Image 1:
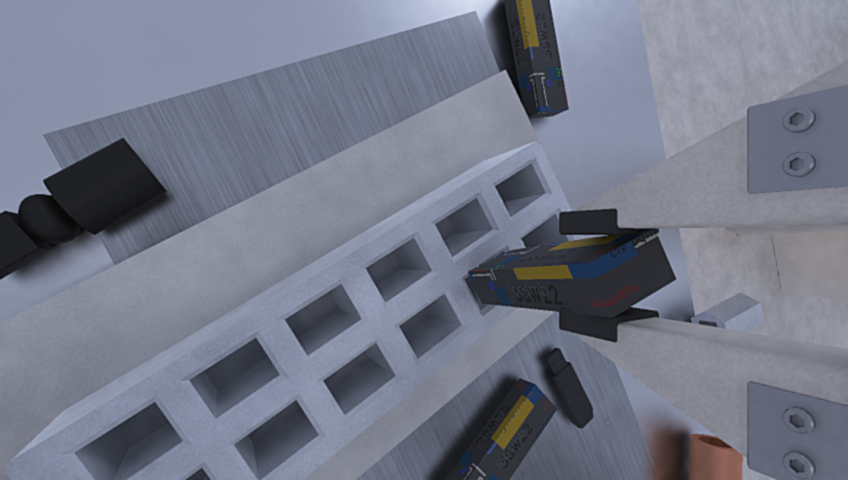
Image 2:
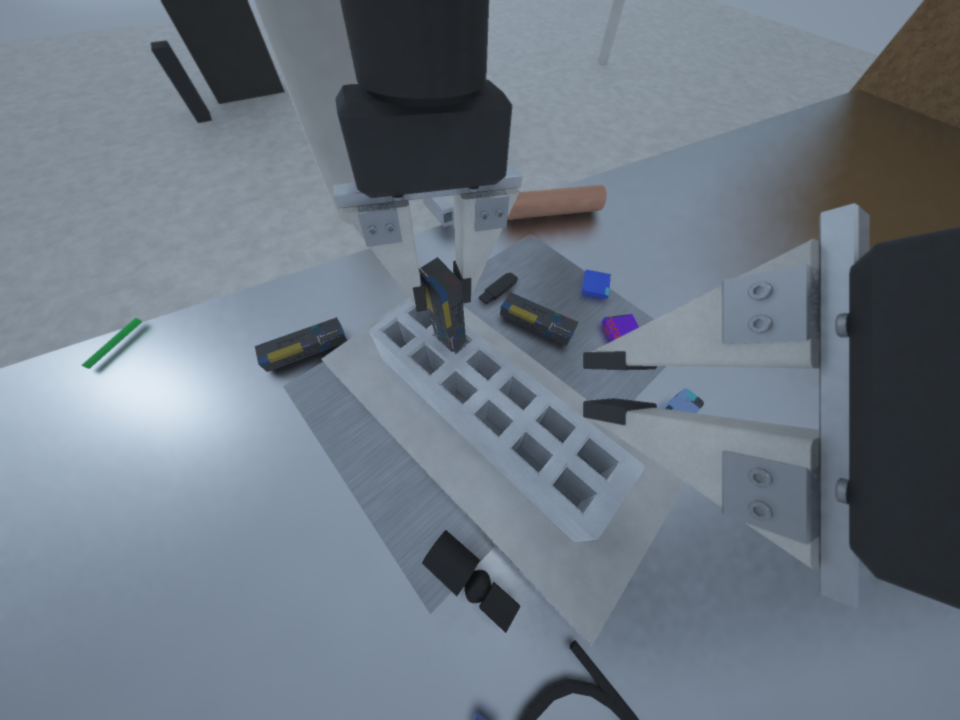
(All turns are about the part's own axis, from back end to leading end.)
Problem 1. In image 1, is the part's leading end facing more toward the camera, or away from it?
away
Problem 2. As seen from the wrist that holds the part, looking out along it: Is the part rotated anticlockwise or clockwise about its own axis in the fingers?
anticlockwise
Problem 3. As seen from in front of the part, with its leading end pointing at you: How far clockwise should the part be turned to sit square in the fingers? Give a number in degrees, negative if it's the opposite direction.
-23.1
